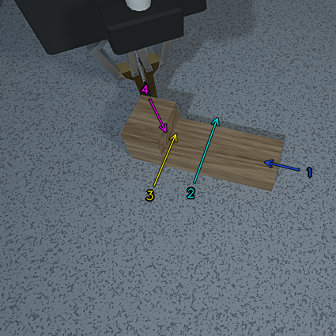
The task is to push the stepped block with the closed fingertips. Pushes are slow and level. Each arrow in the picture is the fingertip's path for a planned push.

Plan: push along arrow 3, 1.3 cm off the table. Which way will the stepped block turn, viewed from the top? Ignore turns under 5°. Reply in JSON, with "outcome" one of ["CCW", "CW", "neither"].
{"outcome": "CW"}
